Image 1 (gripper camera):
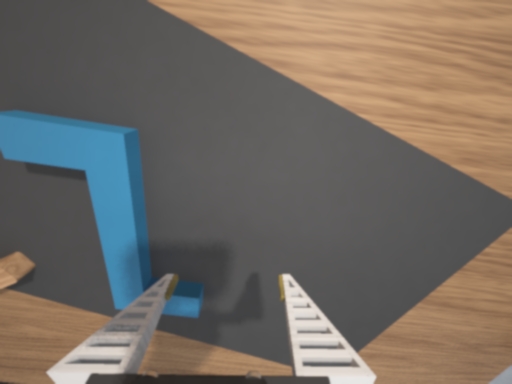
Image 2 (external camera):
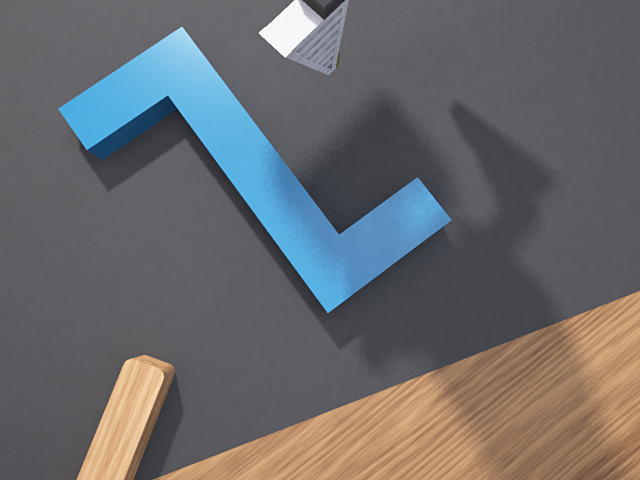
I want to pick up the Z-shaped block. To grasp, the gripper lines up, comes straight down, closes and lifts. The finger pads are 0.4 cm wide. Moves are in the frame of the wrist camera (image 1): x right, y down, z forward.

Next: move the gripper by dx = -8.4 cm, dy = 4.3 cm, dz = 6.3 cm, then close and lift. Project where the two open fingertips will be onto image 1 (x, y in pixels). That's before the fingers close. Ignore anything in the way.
(112, 295) and (178, 295)

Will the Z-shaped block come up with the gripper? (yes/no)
no

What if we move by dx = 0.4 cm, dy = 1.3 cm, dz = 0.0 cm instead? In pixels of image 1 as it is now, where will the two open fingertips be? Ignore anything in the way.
(185, 298) and (285, 299)

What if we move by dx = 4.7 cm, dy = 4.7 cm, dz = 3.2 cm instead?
(255, 321) and (336, 322)
